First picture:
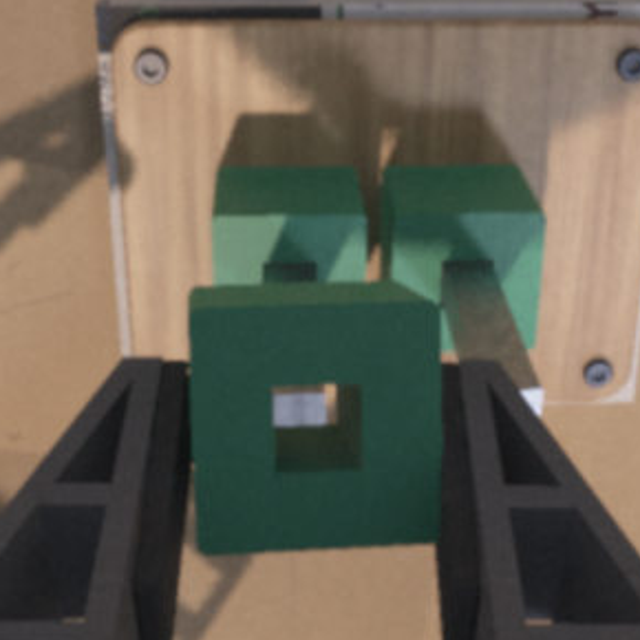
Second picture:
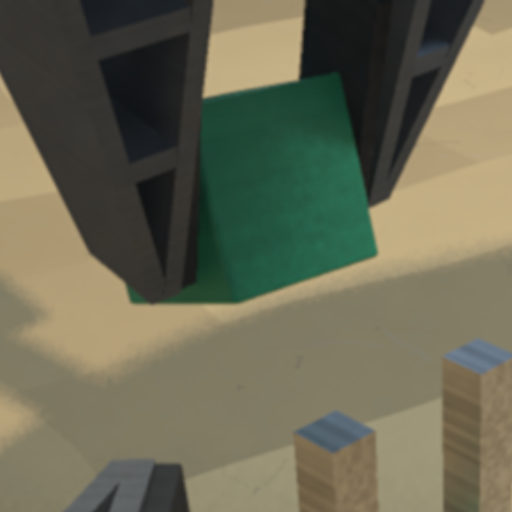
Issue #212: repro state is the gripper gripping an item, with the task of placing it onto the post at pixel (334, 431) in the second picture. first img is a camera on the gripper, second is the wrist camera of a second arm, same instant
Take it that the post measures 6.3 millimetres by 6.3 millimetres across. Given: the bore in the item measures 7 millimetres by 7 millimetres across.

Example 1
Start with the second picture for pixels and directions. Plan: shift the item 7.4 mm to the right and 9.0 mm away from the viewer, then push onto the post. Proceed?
No. That move goes the wrong way. Tilt the item's back end 9° to the right and 17° toward the viewer, pivoting on its leading end. Shift the item 7.4 mm to the right and 9.0 mm toward the viewer. Then slide it straight on.
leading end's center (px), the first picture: (298, 388)
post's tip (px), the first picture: (296, 420)
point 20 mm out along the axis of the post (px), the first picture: (301, 527)
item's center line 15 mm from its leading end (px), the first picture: (313, 419)
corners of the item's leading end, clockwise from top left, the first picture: (187, 285), (402, 279), (404, 487), (195, 497)
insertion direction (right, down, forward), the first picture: [-0.06, -0.47, 0.88]
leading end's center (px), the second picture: (254, 280)
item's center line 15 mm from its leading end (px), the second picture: (219, 139)
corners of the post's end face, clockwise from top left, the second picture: (293, 432), (336, 410), (375, 430), (332, 453)
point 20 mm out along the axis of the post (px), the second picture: (325, 262)
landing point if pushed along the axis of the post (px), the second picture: (264, 394)
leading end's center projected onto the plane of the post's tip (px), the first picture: (295, 322)

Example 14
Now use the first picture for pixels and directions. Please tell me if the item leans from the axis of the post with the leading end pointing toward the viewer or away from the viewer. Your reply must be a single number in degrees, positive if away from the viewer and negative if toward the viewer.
+19

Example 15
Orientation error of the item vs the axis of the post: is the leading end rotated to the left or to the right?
left

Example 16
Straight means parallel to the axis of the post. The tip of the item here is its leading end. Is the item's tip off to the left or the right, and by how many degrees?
The left, 4°
